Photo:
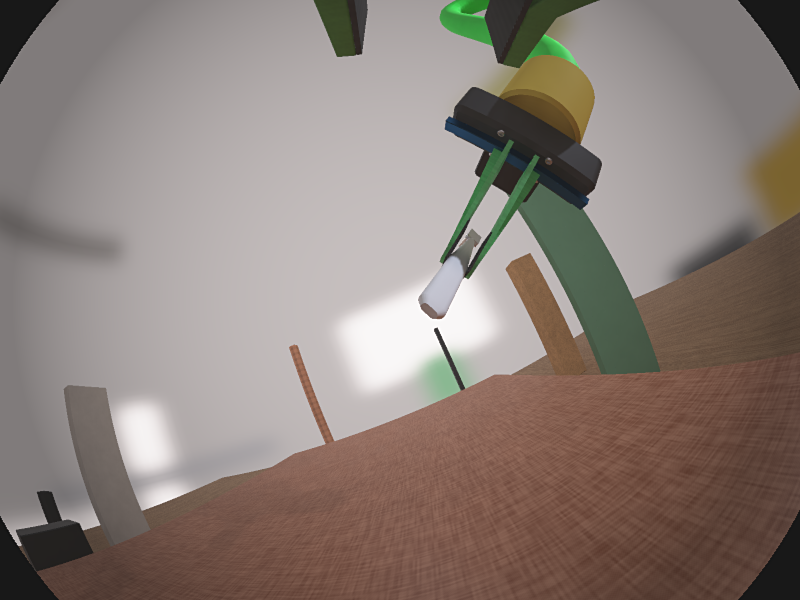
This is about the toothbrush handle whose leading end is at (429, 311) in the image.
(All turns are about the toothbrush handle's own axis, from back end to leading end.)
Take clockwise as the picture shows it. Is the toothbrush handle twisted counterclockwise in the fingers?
No
